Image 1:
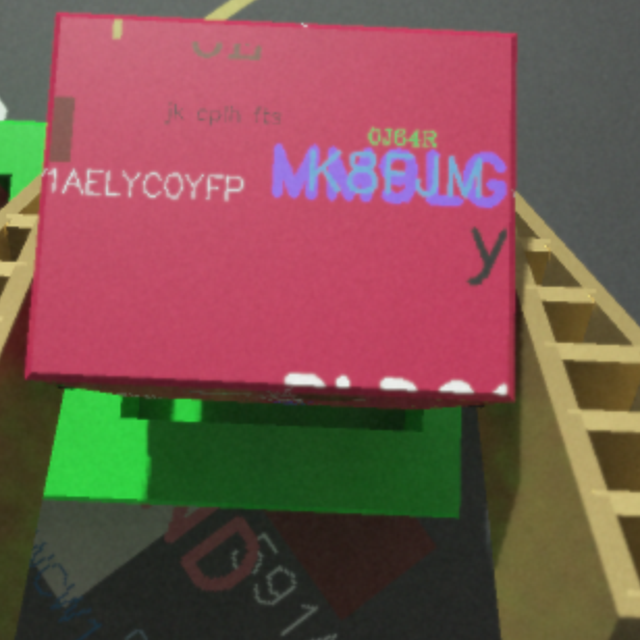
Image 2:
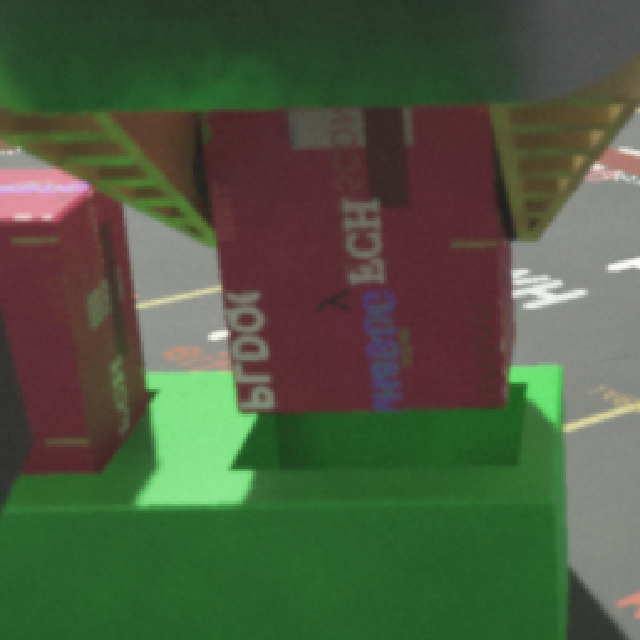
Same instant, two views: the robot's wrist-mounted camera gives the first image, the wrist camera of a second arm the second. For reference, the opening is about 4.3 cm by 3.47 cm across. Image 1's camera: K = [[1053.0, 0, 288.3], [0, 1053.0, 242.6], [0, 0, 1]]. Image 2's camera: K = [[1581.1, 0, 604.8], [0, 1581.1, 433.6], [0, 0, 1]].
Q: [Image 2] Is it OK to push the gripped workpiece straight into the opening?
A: Yes. It's lined up and straight, so guide it straight in.
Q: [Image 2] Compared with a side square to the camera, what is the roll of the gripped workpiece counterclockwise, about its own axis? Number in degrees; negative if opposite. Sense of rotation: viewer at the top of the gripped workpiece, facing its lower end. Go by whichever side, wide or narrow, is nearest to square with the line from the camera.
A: -9
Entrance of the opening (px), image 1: (277, 303)
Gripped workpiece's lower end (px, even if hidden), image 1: (278, 288)
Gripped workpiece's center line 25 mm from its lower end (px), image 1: (278, 261)
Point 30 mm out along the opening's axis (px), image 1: (279, 272)
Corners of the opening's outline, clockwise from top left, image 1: (136, 179), (428, 193), (423, 431), (119, 418)
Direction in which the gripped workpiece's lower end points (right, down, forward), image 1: [-0.01, 0.17, 0.99]
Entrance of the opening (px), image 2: (387, 423)
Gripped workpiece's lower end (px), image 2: (384, 375)
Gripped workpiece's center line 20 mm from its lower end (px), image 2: (374, 251)
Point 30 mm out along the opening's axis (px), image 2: (373, 238)
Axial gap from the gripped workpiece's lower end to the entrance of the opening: 7.7 mm
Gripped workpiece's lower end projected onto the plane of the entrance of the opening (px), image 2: (388, 421)
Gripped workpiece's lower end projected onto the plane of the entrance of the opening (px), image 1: (277, 295)
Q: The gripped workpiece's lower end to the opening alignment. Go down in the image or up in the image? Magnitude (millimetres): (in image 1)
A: 1.1 mm down
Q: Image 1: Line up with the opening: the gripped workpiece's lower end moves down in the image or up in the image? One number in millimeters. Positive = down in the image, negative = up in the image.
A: 1.1
